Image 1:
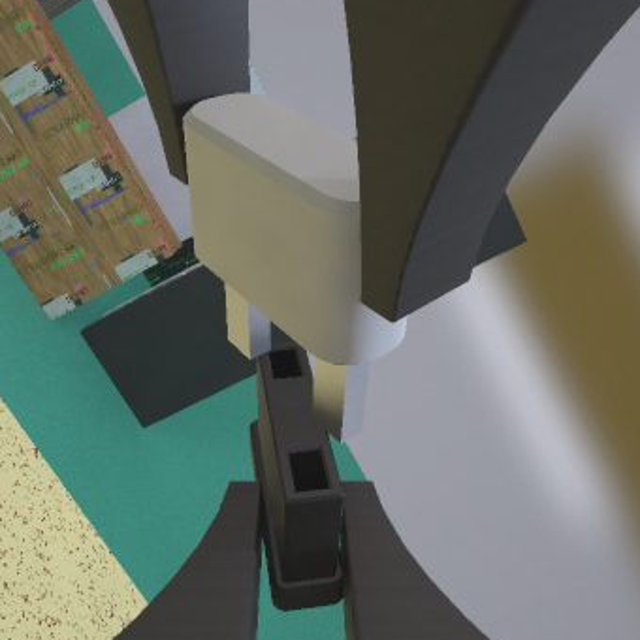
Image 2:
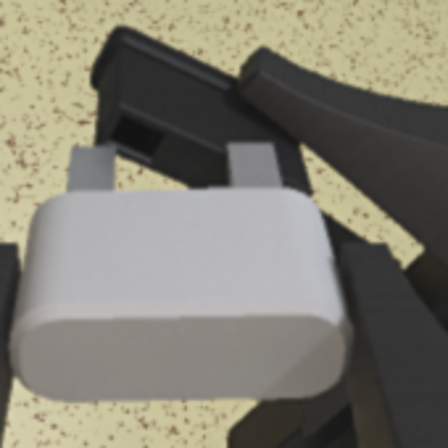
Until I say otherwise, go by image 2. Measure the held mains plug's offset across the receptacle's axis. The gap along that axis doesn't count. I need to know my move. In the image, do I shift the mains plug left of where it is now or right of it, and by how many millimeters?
Right of it, 4.6 mm
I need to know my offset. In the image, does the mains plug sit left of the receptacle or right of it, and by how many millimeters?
Left of it, 4.6 mm
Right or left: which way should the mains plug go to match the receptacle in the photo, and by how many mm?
Right, 4.6 mm
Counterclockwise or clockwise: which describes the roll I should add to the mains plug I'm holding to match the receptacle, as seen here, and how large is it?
Clockwise, 29°.
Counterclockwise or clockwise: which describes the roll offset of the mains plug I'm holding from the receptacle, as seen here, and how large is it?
Counterclockwise, 29°.
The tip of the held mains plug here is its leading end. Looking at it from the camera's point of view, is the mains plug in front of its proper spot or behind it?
front
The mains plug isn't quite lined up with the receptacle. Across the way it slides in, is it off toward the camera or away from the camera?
toward
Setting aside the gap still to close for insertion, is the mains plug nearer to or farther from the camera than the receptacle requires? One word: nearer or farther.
nearer
